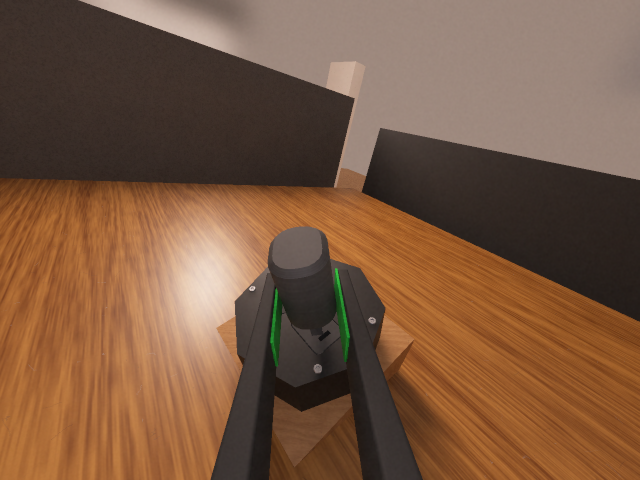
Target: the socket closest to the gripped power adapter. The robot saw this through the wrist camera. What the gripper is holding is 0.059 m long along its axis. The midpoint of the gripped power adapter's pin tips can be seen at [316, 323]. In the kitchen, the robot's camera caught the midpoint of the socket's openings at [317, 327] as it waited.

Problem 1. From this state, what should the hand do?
Tilt the gripped power adapter's back end 5° right and 3° to the far side, pivoting on its tip. Twist it 36° counterclockwise, as seen from its back end. Then guide it straight in.
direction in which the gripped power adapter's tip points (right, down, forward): [0.12, 0.74, 0.66]
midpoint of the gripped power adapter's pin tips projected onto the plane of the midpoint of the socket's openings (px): [317, 328]
